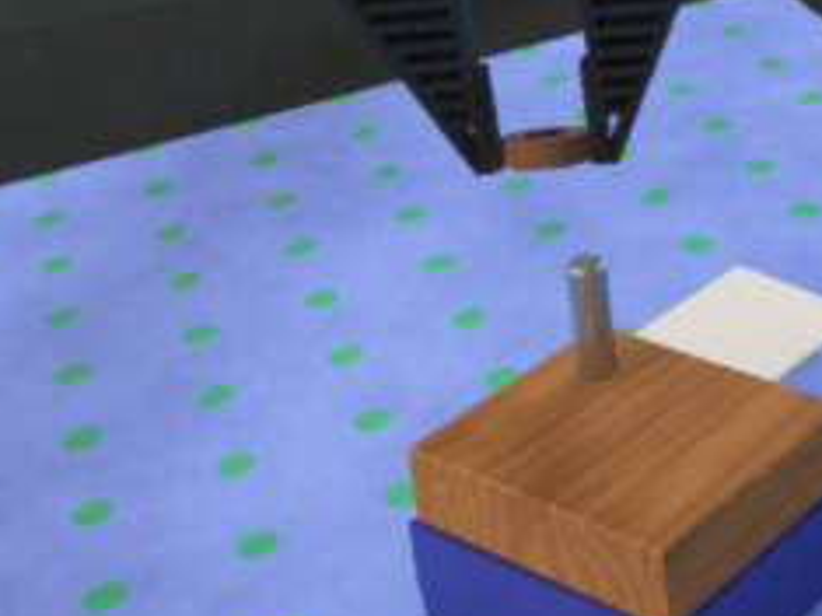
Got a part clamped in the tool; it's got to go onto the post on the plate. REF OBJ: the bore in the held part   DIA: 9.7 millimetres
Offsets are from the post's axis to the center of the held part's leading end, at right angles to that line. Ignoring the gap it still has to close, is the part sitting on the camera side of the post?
No

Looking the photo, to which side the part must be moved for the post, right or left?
Right

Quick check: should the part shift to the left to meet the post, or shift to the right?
It should shift to the right.

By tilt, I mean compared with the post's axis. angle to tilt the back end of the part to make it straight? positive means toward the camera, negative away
+13.7°

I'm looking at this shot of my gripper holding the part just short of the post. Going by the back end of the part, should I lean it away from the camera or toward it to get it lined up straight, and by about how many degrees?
Toward the camera, 13.7°

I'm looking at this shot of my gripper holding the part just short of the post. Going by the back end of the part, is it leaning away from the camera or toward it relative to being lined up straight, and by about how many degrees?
Away from the camera, 13.7°
